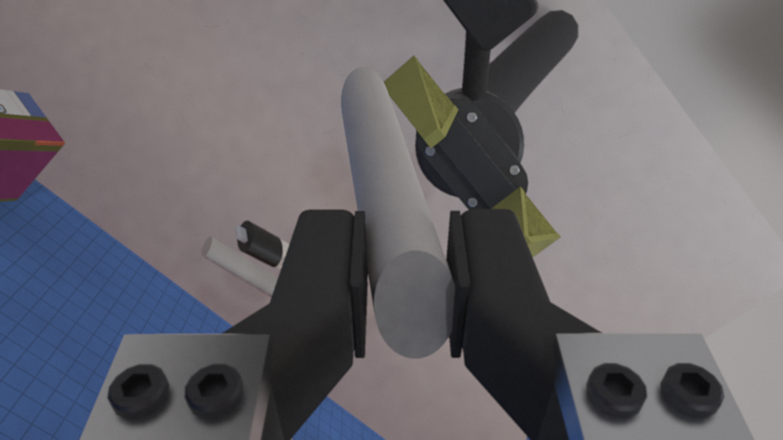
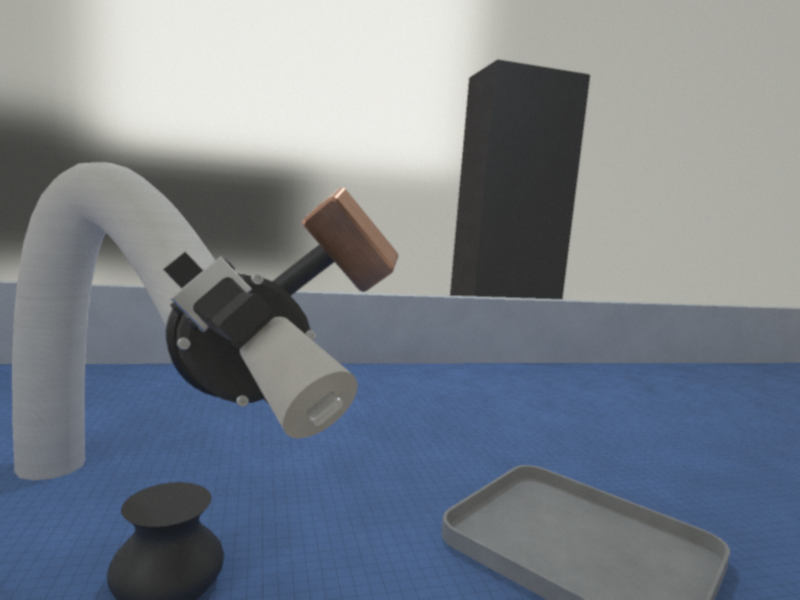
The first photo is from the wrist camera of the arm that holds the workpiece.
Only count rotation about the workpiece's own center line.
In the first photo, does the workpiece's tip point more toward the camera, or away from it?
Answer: Away

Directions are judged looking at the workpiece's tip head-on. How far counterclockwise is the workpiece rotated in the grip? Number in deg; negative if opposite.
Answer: -5
